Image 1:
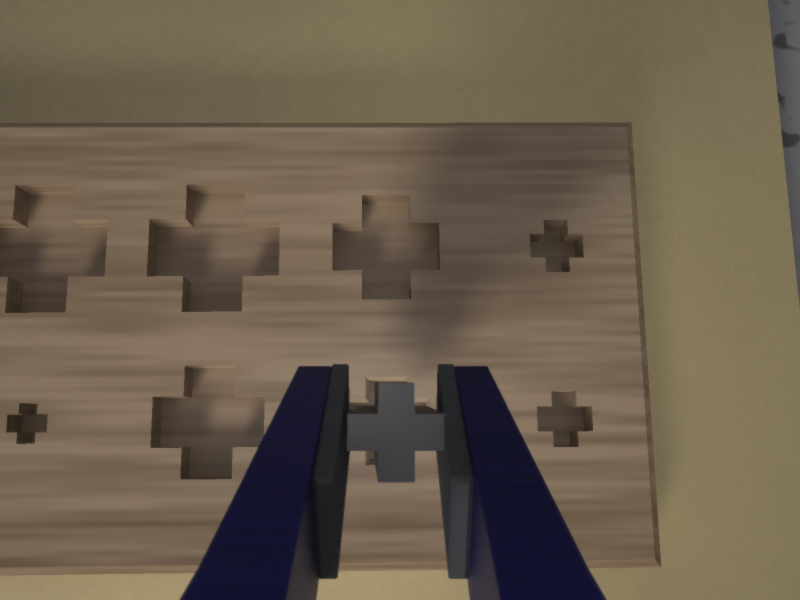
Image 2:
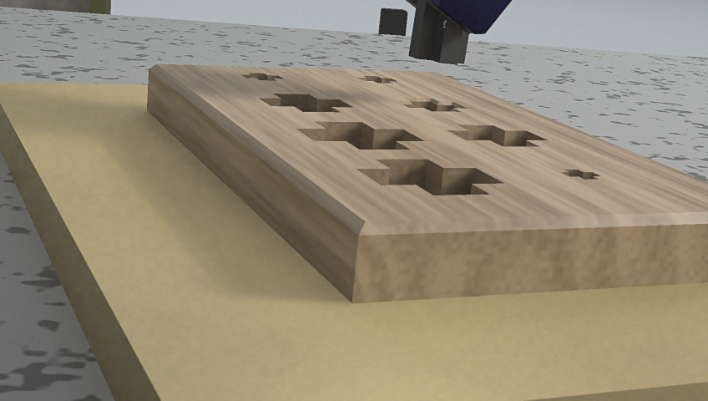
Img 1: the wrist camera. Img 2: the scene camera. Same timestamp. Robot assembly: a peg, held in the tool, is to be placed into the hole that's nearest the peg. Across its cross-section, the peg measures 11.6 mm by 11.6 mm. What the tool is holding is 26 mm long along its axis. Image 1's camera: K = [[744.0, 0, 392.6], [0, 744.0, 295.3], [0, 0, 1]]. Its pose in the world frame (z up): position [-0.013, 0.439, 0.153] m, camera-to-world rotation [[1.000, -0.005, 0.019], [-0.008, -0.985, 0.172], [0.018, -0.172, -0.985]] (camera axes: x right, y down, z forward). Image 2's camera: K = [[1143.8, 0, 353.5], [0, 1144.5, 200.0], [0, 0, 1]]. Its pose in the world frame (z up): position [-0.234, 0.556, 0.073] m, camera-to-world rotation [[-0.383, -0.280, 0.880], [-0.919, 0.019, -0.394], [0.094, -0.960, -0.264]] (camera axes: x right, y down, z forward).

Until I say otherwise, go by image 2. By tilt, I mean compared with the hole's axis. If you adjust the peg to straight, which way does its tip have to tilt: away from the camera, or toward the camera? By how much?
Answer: Away from the camera, 3 degrees
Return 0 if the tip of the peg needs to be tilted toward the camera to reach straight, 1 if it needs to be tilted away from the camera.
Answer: 1
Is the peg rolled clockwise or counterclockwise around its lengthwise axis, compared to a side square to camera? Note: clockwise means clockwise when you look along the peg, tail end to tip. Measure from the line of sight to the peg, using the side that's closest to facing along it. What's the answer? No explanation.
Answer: counterclockwise
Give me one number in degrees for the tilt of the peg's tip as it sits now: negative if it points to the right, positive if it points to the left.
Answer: +3°
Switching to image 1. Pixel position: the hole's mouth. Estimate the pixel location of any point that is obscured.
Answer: [387, 420]
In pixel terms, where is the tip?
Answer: [388, 419]
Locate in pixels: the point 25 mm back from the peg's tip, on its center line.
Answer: [396, 431]
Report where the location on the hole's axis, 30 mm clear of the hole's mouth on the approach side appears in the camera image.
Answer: [389, 418]
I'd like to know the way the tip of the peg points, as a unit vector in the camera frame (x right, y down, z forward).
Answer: [-0.04, 0.11, 0.99]
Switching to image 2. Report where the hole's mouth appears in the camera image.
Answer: [431, 104]
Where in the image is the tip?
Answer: [436, 59]
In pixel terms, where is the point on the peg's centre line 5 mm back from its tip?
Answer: [440, 37]
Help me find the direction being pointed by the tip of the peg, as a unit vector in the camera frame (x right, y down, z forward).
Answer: [-0.14, 0.97, 0.22]
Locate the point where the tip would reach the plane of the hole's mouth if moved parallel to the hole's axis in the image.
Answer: [431, 104]
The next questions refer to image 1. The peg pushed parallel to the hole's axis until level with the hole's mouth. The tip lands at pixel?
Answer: [387, 420]
